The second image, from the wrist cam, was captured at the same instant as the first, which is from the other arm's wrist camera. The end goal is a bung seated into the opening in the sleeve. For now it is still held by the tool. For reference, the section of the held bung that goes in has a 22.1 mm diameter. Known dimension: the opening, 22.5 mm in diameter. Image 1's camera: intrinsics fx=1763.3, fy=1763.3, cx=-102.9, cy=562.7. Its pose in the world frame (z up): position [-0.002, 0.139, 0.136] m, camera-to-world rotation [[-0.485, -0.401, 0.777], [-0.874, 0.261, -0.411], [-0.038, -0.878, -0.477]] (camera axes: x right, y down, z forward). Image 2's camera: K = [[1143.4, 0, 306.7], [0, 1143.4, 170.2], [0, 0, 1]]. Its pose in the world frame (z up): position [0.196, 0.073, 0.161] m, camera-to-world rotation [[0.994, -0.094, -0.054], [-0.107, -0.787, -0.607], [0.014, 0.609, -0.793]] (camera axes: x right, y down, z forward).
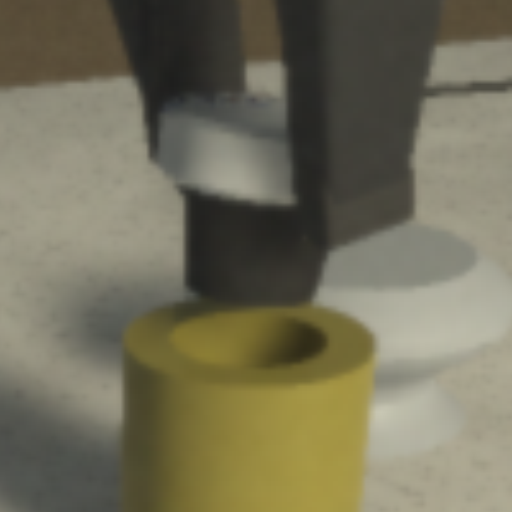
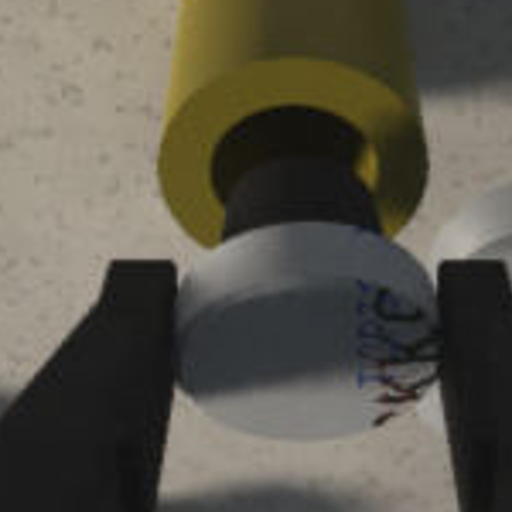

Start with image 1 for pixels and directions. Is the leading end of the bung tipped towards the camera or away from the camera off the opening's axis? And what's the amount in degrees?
5° towards
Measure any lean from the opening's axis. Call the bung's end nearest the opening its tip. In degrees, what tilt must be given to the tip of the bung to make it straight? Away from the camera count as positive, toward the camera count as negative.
+5°
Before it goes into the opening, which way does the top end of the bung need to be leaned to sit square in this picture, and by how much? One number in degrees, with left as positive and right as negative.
5°
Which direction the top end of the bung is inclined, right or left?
It is inclined to the right.
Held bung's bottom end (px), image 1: [249, 289]
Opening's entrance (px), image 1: [248, 338]
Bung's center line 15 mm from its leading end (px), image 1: [264, 185]
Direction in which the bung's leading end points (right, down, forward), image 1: [-0.06, 0.91, 0.42]
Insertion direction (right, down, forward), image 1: [0.04, 0.88, 0.48]
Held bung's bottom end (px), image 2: [300, 209]
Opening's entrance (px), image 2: [293, 174]
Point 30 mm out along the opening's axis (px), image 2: [294, 336]
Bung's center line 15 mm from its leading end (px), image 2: [305, 300]
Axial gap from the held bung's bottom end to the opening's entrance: 0.0073 m
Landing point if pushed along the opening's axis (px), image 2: [300, 174]
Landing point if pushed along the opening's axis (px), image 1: [246, 336]
